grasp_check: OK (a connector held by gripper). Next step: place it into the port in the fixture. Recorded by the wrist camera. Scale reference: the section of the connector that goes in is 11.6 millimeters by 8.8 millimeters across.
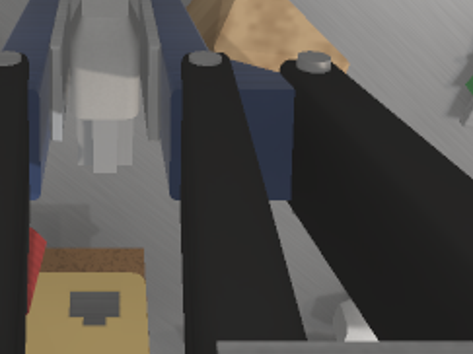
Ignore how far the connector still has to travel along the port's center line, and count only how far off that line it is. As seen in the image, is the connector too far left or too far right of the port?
Too far right

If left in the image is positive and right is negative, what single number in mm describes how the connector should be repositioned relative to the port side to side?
+2 mm

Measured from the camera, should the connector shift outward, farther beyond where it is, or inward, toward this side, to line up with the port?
Inward
